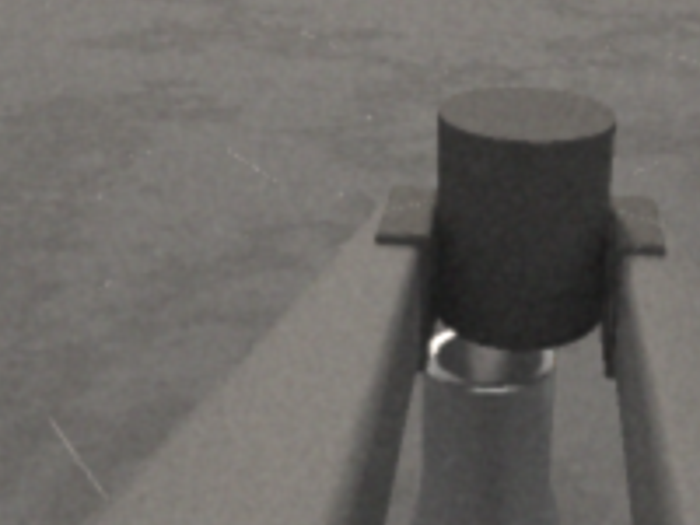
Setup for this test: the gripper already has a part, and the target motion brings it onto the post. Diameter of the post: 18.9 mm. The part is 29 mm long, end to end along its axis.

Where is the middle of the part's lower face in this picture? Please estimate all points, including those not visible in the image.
(519, 311)

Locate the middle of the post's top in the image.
(489, 354)

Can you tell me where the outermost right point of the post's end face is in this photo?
(556, 356)

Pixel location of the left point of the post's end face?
(422, 352)

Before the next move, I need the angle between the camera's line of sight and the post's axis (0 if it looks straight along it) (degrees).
60.4°

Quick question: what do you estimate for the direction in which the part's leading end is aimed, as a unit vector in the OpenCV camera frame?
[-0.07, 0.91, 0.41]

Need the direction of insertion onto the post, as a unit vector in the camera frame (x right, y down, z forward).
[-0.07, 0.91, 0.41]

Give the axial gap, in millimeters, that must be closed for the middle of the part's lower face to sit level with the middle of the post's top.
7.2 mm

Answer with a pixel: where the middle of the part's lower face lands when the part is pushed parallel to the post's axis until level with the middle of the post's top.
(517, 356)

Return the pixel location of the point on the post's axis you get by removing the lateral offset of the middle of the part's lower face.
(491, 309)

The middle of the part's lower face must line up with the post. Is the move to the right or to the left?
left

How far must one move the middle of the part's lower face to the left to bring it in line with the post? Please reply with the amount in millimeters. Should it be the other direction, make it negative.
+3.9

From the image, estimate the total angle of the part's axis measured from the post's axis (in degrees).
0.0°
